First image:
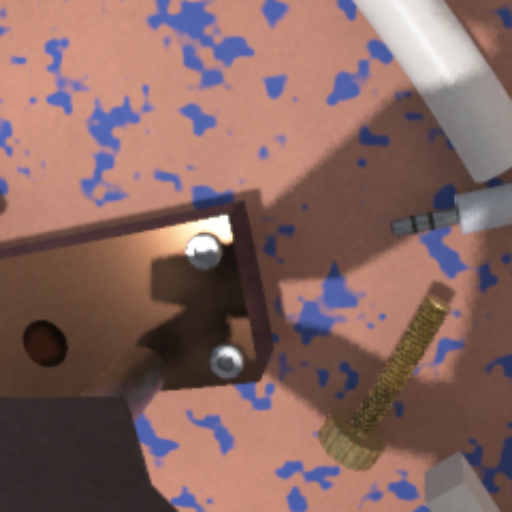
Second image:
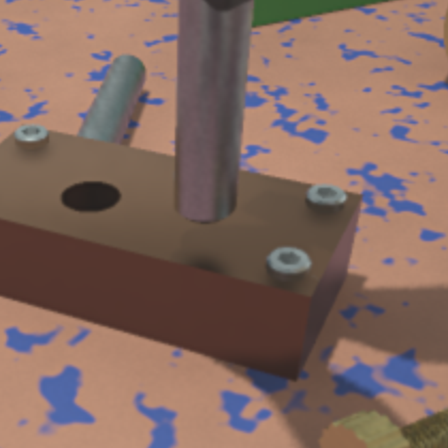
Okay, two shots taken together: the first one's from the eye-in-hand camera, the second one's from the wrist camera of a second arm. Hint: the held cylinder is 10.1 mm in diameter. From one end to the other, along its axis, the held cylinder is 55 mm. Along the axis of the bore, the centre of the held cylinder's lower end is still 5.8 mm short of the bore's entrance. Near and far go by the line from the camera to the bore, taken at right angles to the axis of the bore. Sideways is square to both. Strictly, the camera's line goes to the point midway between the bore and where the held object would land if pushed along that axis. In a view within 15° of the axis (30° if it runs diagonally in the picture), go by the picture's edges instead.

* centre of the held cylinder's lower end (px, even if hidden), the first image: (143, 368)
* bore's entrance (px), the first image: (44, 343)
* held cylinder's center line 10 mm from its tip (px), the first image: (125, 389)
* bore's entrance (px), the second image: (90, 196)
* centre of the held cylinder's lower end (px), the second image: (204, 210)
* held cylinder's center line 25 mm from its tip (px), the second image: (213, 55)
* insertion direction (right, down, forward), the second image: [0.02, 0.71, 0.70]
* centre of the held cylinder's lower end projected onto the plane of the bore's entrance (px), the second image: (203, 241)
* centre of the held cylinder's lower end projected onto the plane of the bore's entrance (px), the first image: (153, 357)
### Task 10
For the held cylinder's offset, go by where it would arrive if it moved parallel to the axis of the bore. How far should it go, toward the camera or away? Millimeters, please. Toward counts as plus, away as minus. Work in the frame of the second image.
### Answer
-14.8 mm
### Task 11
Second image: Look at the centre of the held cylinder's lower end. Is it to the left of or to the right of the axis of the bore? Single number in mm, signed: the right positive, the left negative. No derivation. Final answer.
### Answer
+19.5
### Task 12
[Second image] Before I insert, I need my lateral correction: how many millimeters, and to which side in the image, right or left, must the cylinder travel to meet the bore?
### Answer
19.5 mm, left
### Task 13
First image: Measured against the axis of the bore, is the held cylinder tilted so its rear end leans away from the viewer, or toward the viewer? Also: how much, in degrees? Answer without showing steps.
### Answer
0 degrees
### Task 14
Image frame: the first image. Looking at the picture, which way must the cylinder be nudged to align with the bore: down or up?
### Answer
Up
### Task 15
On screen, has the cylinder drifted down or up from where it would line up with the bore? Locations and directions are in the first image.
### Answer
Down
